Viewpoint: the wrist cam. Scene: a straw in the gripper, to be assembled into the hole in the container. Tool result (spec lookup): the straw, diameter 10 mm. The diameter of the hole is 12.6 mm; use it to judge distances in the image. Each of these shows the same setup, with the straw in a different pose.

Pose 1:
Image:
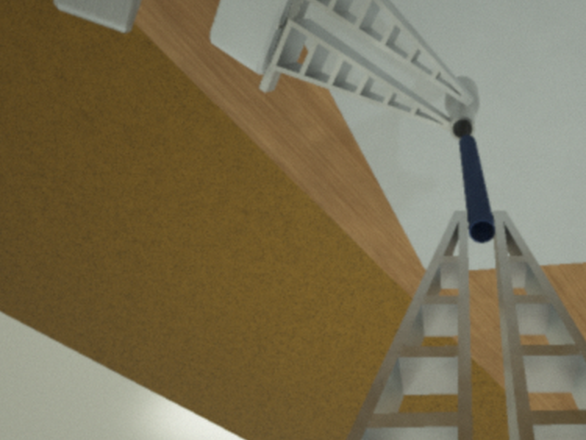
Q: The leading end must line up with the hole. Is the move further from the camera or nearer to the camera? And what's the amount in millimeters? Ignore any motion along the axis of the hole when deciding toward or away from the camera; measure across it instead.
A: 0.8 mm nearer
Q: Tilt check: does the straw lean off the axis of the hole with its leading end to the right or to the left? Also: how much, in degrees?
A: 2 deg left

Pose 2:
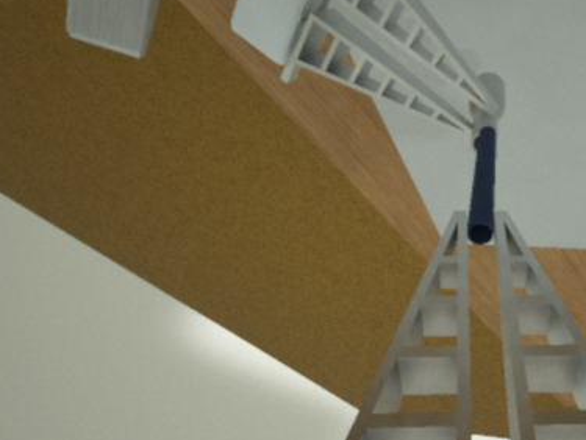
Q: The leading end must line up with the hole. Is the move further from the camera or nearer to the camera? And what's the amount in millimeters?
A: 10.4 mm further
